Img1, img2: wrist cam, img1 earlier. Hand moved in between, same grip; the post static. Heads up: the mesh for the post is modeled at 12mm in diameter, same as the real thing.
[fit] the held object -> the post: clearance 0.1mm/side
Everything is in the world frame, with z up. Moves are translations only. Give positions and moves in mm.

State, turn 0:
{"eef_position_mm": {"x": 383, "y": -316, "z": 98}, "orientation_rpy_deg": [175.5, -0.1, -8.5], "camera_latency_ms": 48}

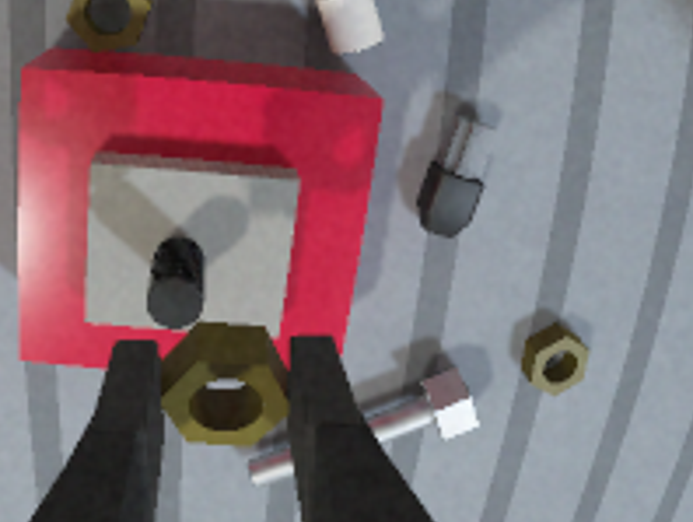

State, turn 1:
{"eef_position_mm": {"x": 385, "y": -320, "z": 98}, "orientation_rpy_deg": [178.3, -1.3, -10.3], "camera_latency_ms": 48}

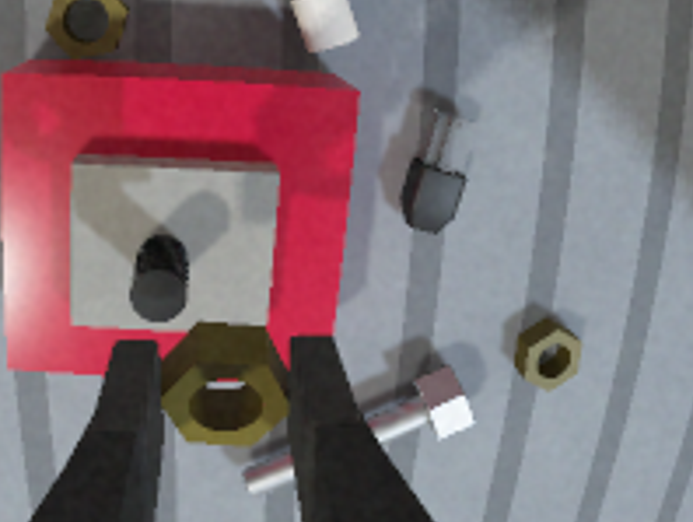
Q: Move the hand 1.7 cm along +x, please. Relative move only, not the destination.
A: {"x": 17, "y": 0, "z": 0}
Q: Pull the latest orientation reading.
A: [178.3, -1.3, -10.3]
